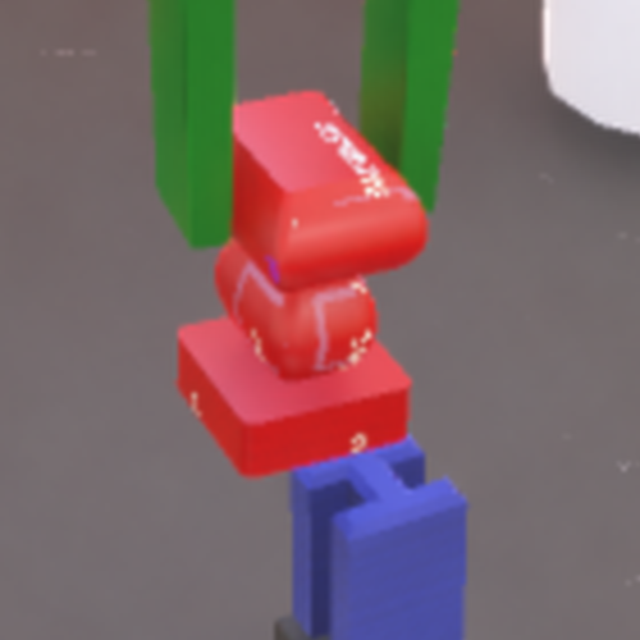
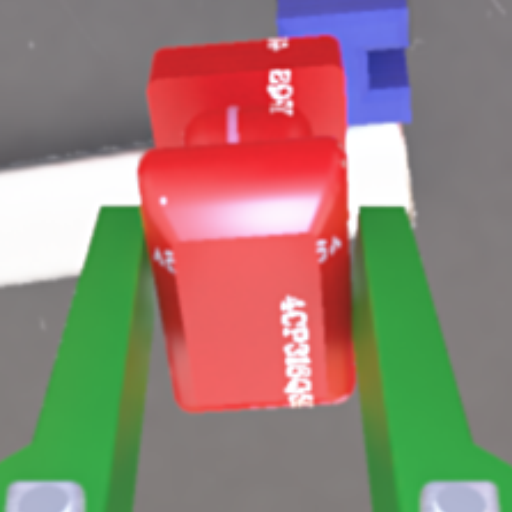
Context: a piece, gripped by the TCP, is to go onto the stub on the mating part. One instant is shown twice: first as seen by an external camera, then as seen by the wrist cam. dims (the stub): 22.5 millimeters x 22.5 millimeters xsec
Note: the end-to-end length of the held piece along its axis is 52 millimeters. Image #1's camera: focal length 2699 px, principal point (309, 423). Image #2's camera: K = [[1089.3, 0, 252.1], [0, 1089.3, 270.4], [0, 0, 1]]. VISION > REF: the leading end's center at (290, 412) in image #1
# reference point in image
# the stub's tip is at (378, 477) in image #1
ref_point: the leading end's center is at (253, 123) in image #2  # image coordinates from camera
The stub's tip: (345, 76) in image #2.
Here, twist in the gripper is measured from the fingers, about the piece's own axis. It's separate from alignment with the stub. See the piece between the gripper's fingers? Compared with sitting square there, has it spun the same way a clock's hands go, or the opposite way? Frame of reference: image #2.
It has spun the opposite way to a clock's hands, by 5°.

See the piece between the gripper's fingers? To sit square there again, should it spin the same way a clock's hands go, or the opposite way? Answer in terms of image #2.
It should spin the same way as a clock's hands, by 5°.

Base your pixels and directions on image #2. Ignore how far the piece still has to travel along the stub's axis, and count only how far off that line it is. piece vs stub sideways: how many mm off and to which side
16 mm, left

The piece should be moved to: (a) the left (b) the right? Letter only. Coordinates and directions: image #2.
b

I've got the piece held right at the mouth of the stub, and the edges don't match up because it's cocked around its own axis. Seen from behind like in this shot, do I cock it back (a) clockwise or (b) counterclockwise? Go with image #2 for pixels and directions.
b

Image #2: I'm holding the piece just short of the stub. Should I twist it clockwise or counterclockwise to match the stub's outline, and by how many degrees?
Counterclockwise, 2 degrees.

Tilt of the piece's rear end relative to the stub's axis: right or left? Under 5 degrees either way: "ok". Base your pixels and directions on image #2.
ok

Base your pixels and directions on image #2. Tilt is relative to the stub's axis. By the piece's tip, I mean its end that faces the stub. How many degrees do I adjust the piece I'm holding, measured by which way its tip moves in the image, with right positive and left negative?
3°
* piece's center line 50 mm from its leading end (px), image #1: (300, 149)
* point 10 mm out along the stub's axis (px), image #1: (378, 430)
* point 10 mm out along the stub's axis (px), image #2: (346, 104)
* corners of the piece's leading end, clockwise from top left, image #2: (150, 47), (340, 32), (346, 192), (175, 205)
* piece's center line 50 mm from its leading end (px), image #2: (253, 315)
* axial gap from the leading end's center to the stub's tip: 18 mm
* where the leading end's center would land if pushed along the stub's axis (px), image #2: (258, 73)
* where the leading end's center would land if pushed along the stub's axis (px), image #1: (292, 496)

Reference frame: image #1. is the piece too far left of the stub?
yes
